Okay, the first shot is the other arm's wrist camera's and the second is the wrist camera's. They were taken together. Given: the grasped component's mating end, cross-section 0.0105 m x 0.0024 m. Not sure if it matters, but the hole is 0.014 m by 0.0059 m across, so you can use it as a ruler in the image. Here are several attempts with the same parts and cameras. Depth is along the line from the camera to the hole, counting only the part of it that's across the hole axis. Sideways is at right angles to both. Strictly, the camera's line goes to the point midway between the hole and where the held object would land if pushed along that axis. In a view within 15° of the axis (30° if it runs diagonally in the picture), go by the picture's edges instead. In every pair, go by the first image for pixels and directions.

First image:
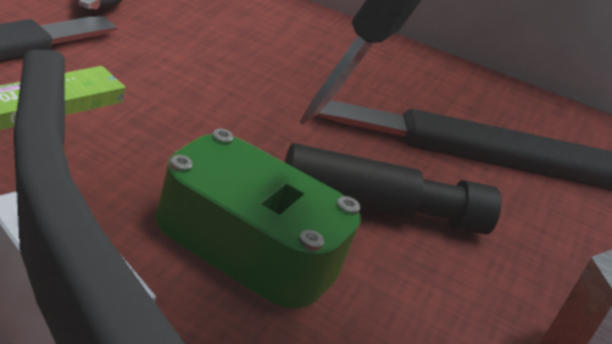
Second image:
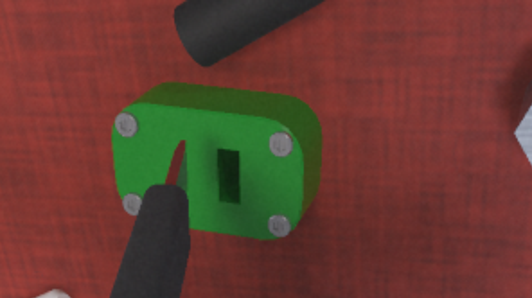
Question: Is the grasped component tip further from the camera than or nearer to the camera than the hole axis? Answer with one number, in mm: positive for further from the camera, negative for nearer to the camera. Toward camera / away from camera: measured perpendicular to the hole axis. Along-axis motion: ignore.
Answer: +11.5
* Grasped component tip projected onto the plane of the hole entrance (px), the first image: (290, 176)
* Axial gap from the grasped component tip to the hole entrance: 19.9 mm

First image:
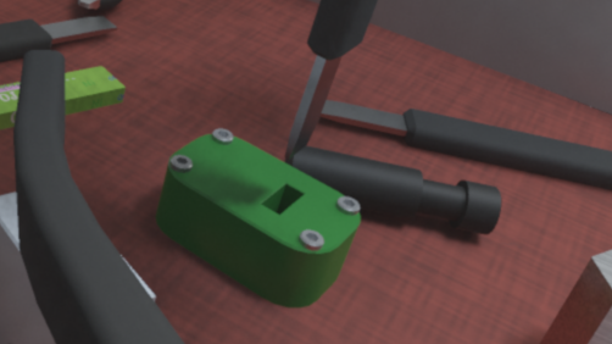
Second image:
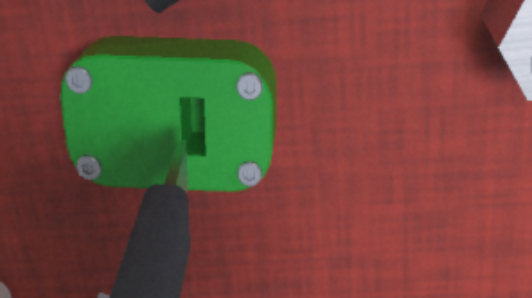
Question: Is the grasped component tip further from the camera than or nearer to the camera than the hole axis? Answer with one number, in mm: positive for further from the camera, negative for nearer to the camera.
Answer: -2.3
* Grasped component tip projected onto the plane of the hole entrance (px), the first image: (279, 202)
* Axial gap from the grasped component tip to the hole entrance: 16.8 mm

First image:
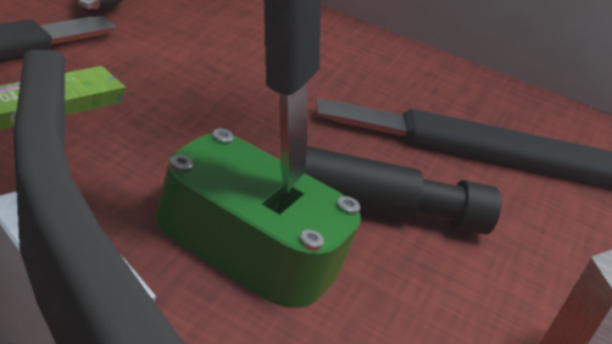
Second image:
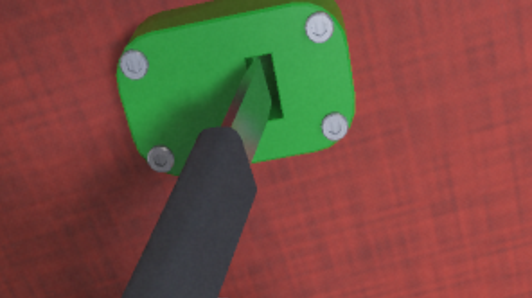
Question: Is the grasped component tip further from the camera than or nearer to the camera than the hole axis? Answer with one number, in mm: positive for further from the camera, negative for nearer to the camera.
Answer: +2.6
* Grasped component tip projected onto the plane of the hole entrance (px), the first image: (289, 194)
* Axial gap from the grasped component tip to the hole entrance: 4.5 mm

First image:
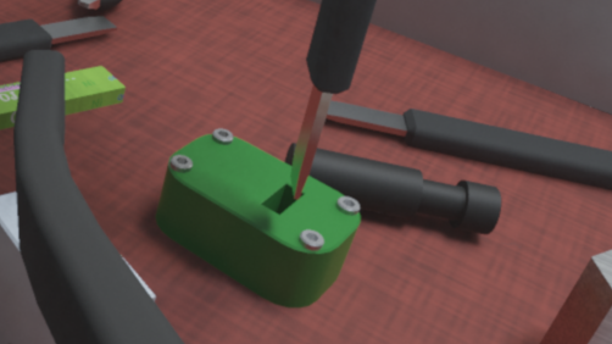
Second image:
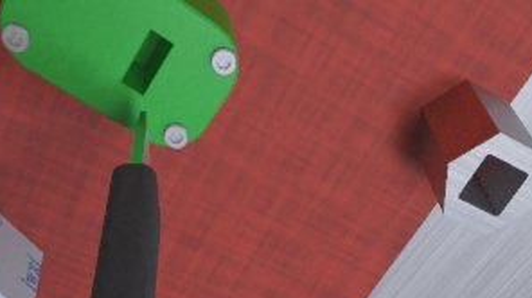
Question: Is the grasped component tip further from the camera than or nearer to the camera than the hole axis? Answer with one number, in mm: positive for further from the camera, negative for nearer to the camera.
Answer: -10.9
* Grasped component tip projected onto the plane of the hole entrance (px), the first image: (282, 223)
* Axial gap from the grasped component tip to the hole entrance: 11.8 mm

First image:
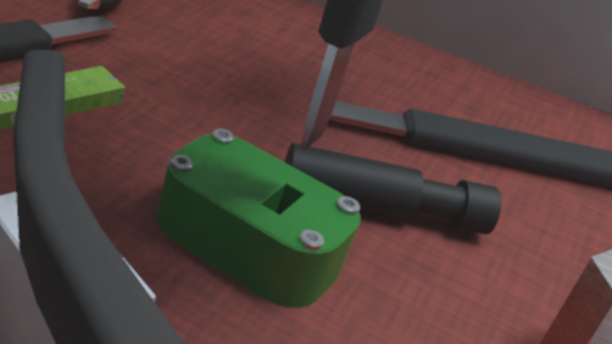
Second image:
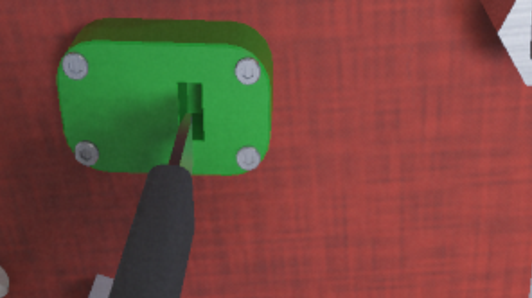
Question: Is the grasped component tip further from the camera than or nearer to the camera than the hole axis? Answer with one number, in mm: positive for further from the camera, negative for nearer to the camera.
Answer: +1.1
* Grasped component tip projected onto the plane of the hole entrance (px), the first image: (292, 198)
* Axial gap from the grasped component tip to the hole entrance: 18.8 mm
